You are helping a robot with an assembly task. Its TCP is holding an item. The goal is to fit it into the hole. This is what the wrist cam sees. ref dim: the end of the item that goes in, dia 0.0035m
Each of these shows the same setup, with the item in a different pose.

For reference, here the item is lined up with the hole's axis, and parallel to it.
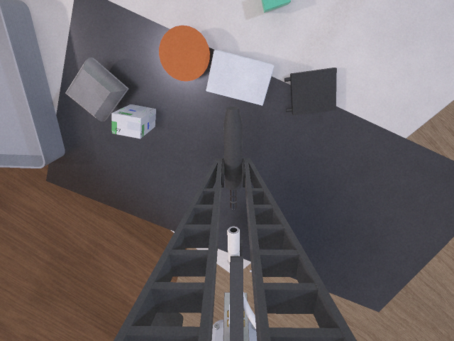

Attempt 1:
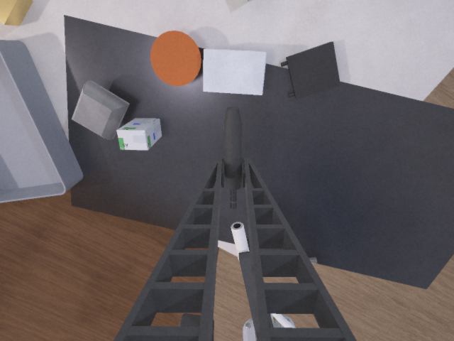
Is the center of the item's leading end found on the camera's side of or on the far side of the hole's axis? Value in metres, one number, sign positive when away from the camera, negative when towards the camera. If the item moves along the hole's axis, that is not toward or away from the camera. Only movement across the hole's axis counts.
0.0027
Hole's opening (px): [237, 225]
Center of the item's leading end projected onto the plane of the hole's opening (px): [236, 222]

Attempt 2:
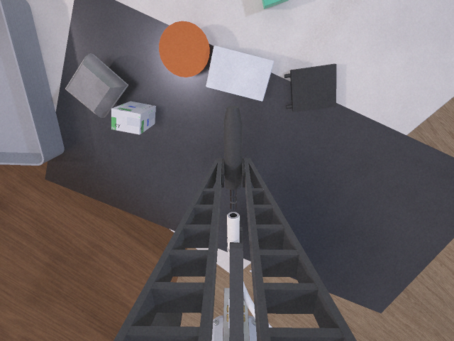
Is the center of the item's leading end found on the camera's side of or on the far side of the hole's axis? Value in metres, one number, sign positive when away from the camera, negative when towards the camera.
-0.0025
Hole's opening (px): [233, 215]
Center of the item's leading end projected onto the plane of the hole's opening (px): [233, 218]

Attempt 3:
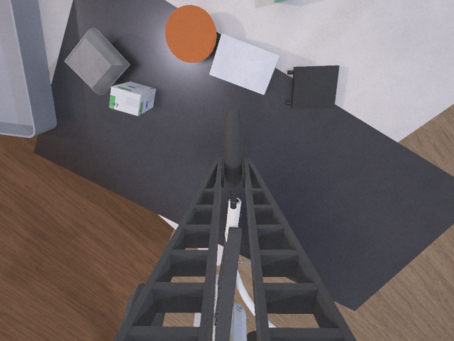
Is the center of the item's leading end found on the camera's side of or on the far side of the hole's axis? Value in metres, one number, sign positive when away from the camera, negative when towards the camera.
-0.0079
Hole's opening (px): [235, 200]
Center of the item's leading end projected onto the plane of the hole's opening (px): [233, 208]

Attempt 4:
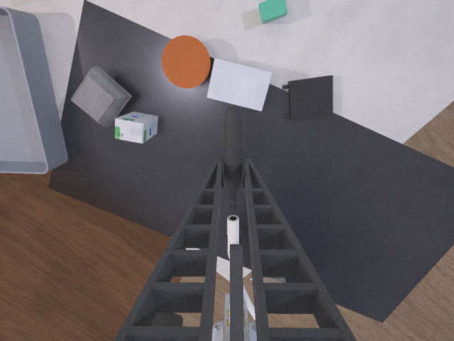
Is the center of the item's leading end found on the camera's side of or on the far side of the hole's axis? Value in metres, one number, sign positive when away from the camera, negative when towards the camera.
-0.0071
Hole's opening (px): [233, 218]
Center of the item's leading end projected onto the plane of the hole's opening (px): [233, 225]
